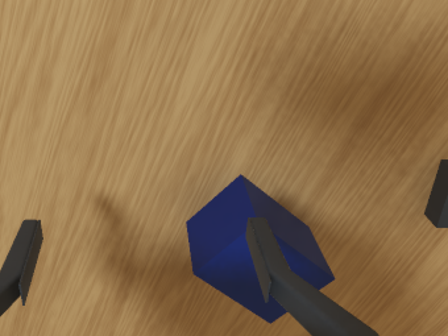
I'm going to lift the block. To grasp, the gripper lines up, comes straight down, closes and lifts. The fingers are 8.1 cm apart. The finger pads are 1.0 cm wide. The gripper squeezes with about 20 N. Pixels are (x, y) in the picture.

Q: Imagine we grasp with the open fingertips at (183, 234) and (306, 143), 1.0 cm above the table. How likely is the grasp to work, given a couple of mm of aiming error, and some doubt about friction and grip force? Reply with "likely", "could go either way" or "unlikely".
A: could go either way
